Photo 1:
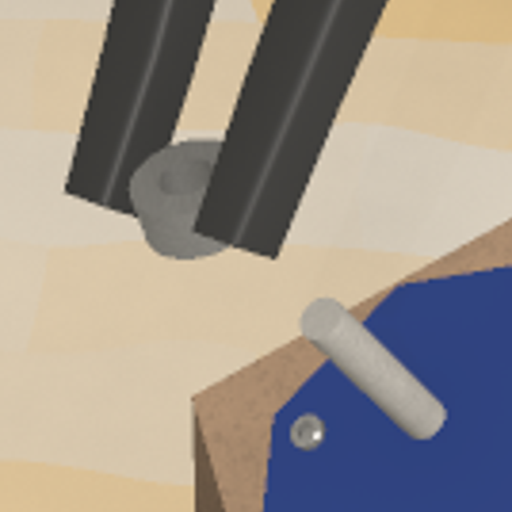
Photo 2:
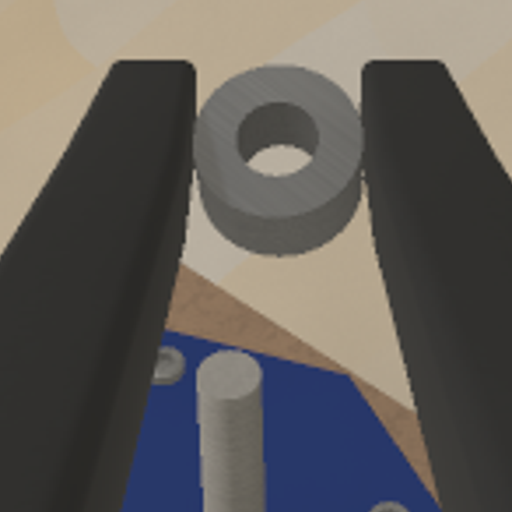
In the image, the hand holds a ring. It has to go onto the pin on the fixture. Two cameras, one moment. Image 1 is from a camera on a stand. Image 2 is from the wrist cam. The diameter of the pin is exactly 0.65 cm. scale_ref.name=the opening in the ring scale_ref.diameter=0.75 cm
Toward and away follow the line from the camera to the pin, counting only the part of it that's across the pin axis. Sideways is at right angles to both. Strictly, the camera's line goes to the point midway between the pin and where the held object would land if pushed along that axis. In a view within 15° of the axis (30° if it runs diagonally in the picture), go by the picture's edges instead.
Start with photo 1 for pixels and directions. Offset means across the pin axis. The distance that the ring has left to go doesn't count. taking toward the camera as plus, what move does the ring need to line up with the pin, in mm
+5.5 mm
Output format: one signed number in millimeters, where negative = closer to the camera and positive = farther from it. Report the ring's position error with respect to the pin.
5.5
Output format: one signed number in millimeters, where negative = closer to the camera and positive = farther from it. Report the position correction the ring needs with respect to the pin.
-5.5
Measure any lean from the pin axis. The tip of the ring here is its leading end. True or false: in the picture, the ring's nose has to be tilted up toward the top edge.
True
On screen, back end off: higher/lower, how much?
Higher, 21.1°
